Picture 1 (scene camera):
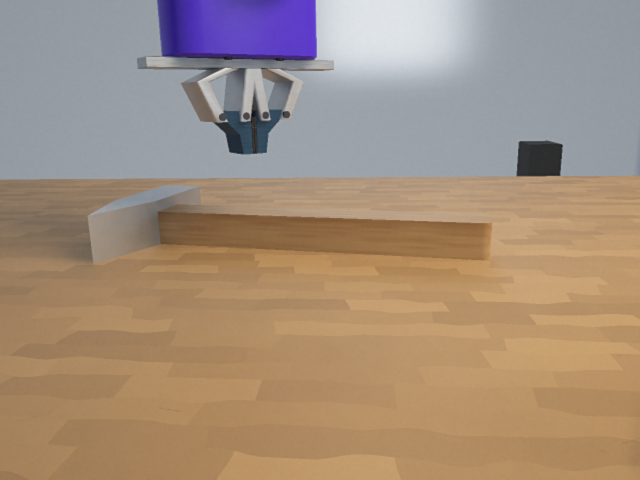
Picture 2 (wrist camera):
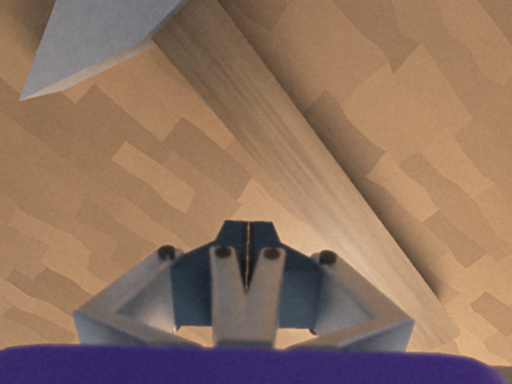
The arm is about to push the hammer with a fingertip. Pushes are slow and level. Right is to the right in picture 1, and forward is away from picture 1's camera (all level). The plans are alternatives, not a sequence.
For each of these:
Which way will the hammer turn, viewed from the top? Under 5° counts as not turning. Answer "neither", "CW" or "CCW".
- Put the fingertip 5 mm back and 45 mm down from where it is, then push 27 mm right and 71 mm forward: CCW
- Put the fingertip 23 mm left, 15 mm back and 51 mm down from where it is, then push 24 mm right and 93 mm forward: CCW
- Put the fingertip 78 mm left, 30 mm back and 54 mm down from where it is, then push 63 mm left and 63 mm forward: CW
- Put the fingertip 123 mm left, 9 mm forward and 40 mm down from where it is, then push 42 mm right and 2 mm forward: CCW
